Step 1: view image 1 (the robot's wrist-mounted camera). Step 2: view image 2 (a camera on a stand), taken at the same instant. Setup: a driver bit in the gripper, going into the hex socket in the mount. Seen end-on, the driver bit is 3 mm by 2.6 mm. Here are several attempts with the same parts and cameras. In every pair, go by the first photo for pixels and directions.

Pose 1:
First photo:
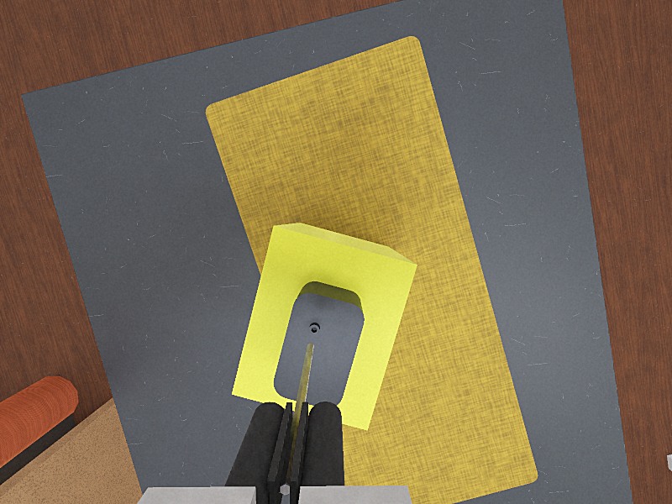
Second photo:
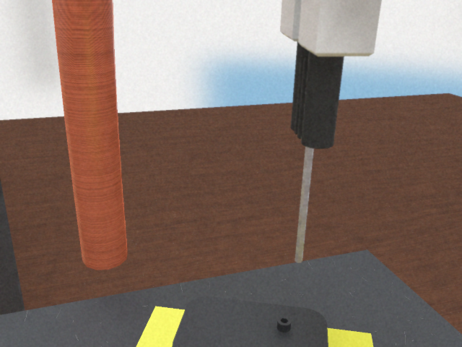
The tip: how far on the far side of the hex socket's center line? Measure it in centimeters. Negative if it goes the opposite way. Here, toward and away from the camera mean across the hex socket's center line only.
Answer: -0.4

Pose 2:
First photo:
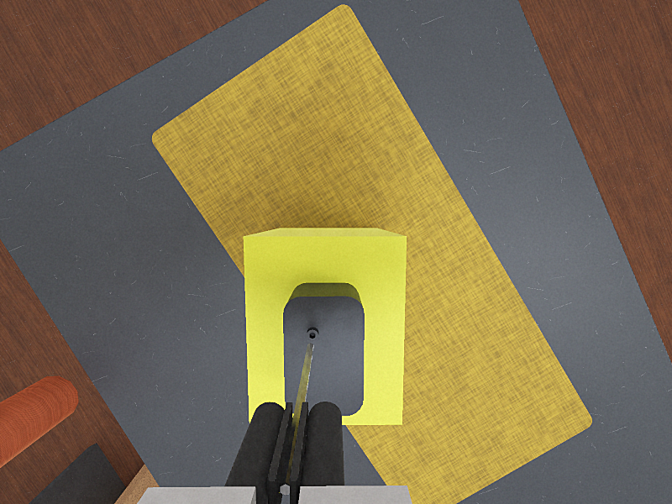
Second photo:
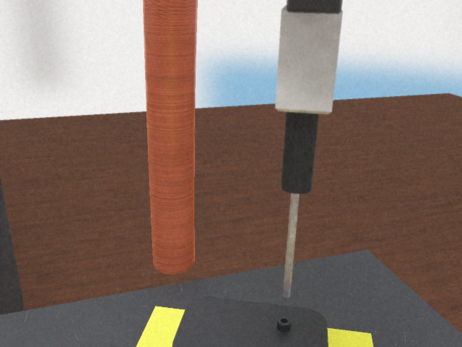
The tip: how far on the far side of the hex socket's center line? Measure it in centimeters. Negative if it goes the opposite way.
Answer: 0.0

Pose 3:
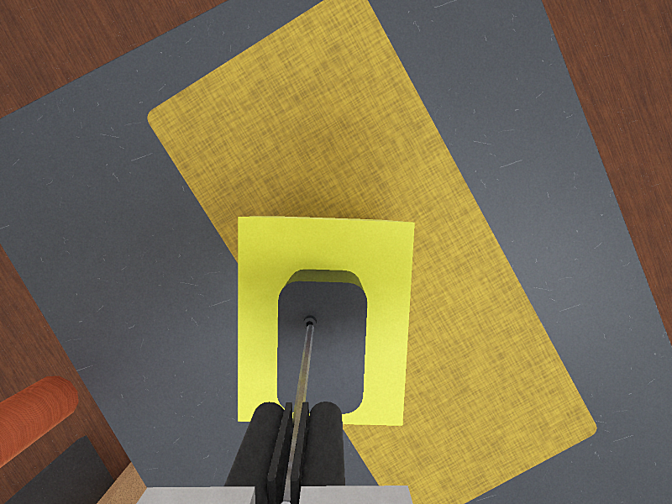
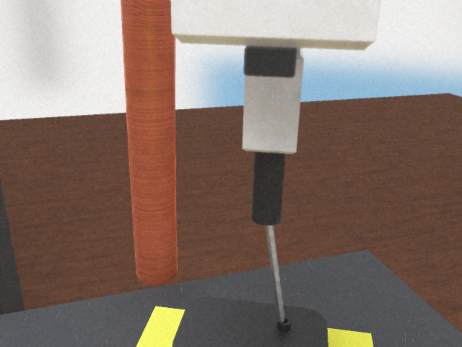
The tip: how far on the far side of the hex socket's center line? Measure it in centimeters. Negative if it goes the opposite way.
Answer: 0.1

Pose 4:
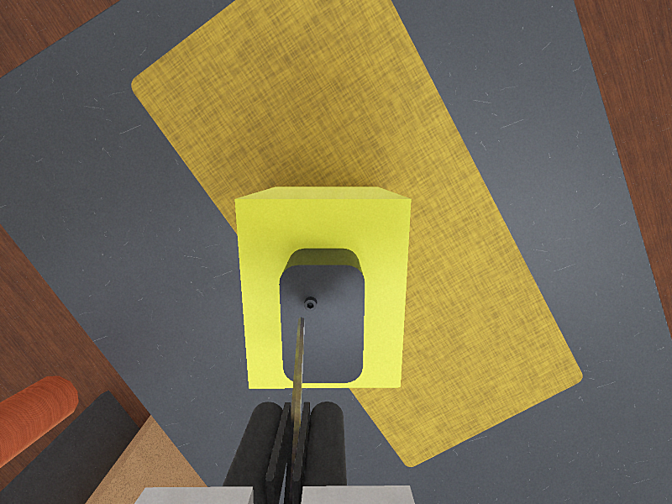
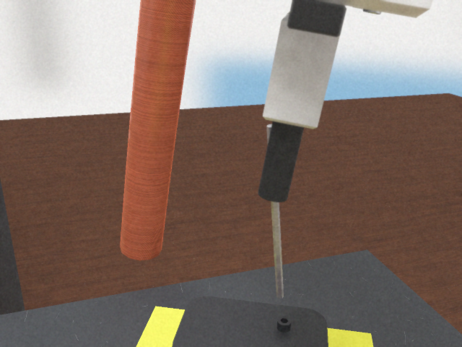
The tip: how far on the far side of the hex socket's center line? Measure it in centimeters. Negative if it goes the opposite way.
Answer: 0.3

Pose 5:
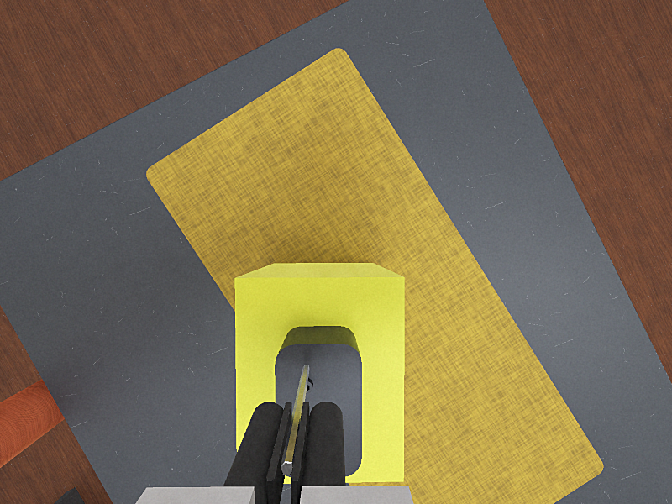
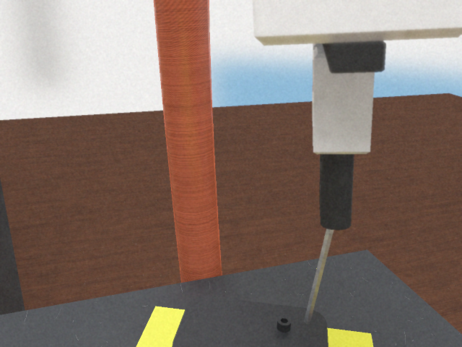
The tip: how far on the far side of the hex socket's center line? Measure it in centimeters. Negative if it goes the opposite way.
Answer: -0.9

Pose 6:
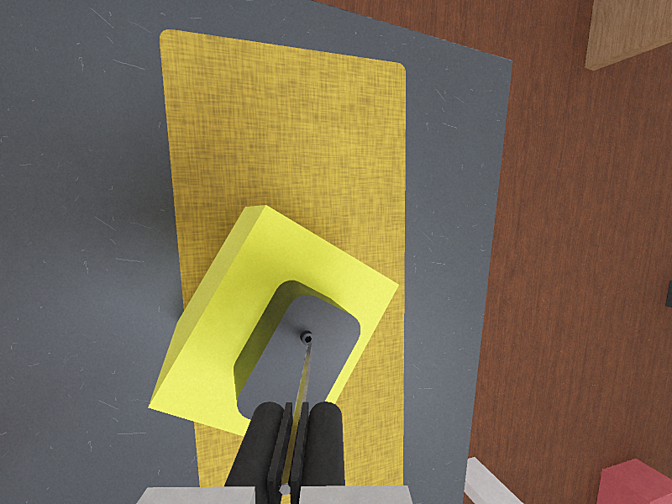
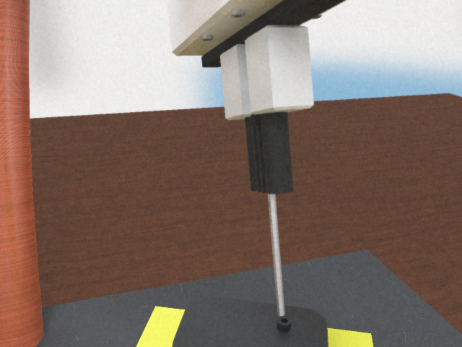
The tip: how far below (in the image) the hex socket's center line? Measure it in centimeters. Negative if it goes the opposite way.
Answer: 0.2
